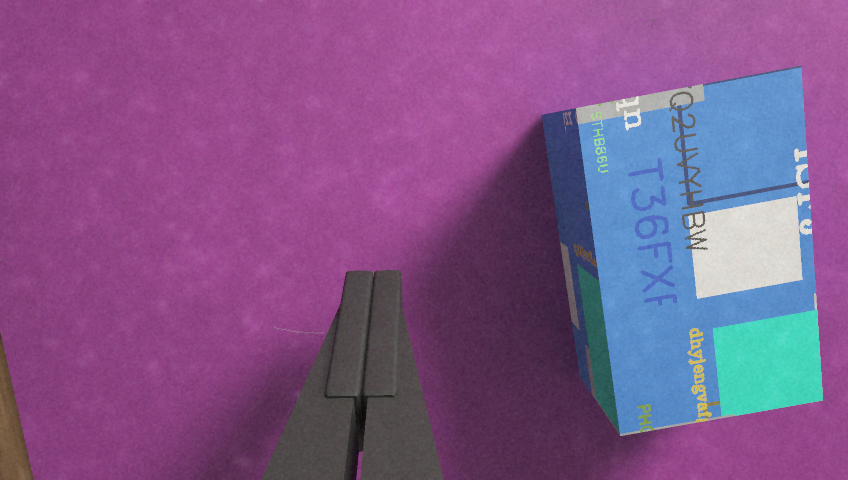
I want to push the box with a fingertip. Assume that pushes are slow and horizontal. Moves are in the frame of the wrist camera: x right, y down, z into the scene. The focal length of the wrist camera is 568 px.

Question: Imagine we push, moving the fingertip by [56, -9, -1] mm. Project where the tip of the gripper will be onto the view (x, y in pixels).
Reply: [633, 255]

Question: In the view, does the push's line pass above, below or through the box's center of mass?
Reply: Through it

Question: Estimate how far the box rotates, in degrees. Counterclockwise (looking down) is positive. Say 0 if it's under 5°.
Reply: 0

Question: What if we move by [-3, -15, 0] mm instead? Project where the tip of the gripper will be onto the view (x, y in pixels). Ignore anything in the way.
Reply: [361, 227]
